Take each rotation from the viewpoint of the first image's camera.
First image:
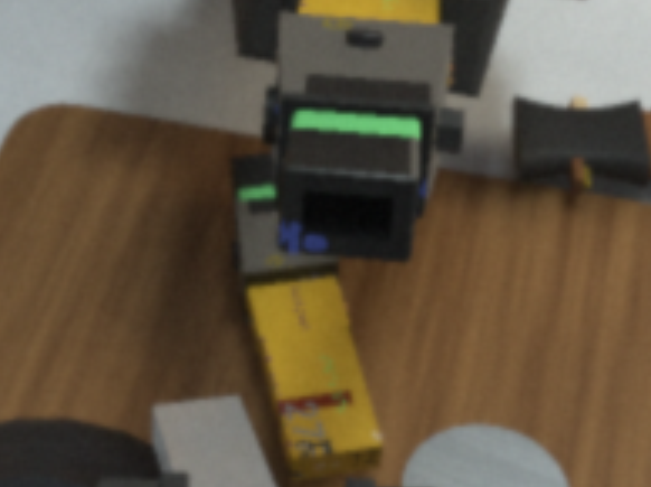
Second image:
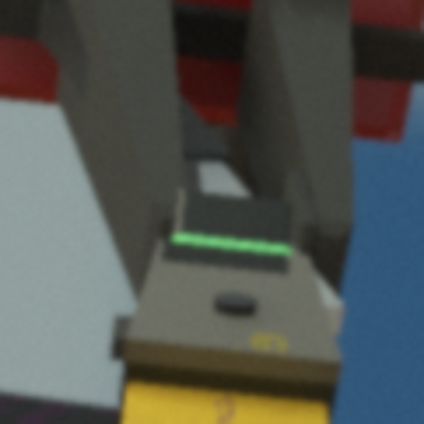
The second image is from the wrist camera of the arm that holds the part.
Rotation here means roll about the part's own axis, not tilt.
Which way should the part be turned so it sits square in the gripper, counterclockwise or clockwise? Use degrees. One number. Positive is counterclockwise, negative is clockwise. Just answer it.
-5.6

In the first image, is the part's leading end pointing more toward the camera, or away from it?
Toward
